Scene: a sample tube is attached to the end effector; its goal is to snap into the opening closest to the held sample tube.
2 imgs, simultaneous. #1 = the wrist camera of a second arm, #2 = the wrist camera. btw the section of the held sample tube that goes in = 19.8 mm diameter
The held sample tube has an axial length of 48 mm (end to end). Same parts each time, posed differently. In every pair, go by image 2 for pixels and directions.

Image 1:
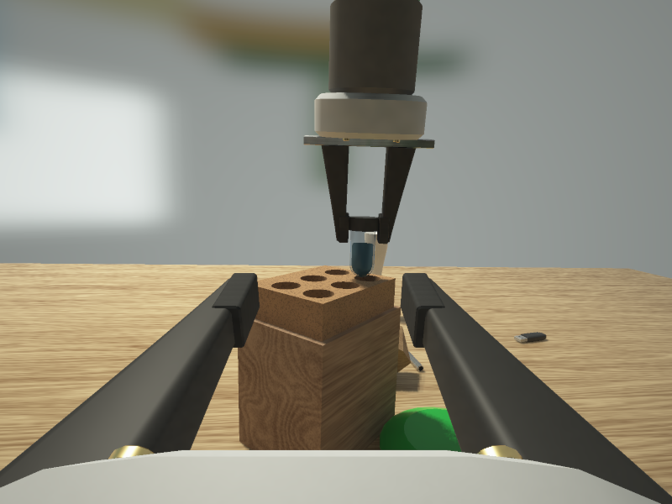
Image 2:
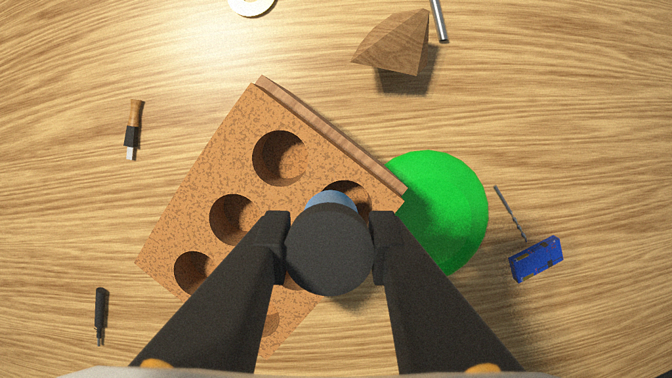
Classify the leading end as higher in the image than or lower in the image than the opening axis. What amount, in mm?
1.0 mm lower
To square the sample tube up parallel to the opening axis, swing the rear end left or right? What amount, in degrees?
0 degrees
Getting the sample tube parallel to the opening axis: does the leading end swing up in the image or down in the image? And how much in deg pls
0 degrees
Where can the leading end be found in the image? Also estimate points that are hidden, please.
[331, 211]
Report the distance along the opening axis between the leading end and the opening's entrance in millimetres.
1.3 mm

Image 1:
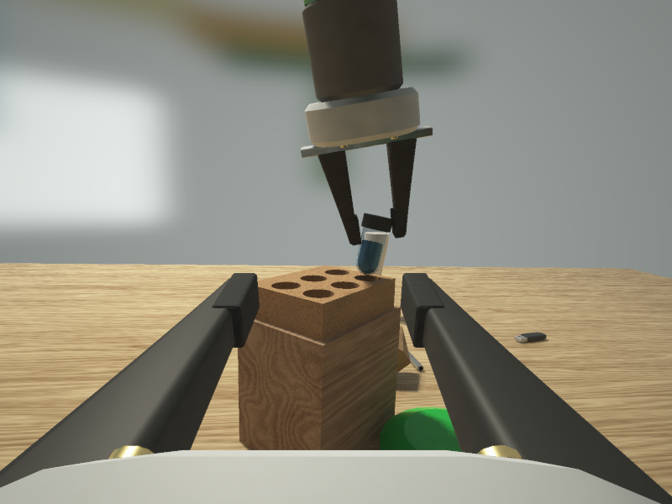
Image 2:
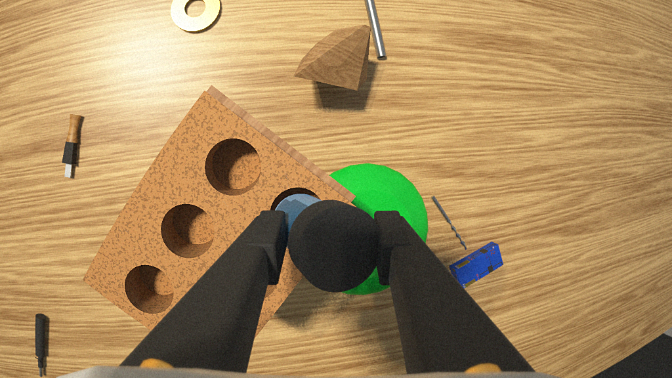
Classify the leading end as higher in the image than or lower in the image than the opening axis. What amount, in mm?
0.2 mm higher
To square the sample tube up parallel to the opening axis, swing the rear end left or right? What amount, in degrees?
10 degrees left
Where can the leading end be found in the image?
[293, 216]
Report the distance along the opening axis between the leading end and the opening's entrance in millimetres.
3.1 mm

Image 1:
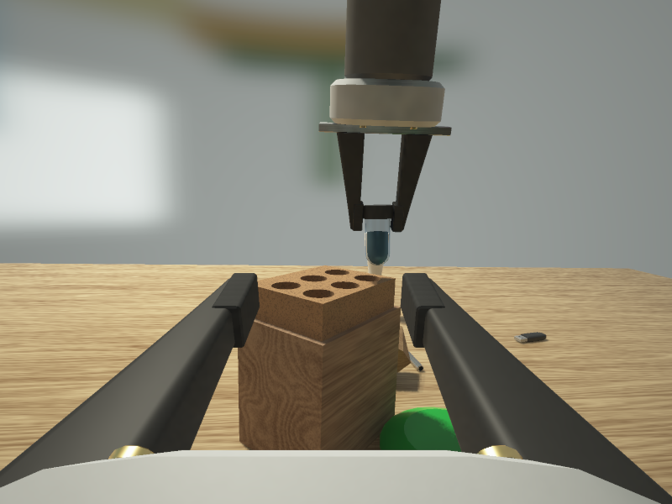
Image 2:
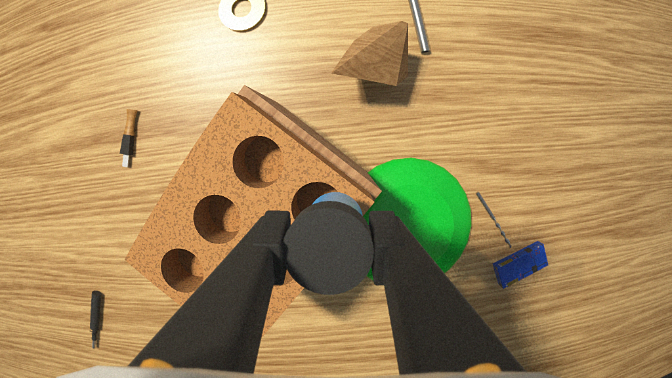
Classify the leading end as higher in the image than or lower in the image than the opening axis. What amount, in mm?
0.1 mm lower
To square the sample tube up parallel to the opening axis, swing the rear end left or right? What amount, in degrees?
3 degrees right
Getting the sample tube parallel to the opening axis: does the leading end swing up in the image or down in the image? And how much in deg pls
0 degrees
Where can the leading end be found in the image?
[336, 213]
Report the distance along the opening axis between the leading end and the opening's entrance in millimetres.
11.0 mm

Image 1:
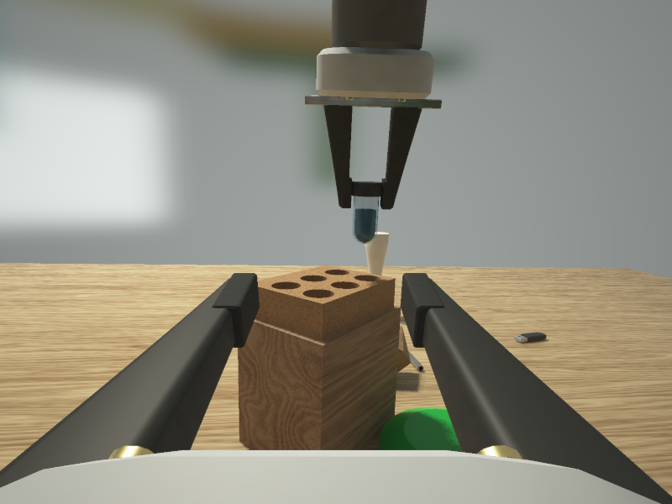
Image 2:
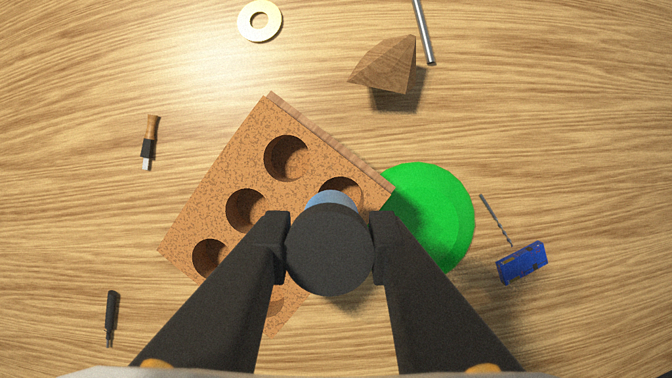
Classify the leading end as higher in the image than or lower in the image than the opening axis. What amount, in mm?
0.0 mm
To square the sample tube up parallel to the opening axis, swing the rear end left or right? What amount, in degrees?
0 degrees
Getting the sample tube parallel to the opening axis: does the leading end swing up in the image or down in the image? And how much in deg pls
4 degrees down
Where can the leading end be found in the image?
[331, 210]
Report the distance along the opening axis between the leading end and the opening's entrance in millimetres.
28.7 mm
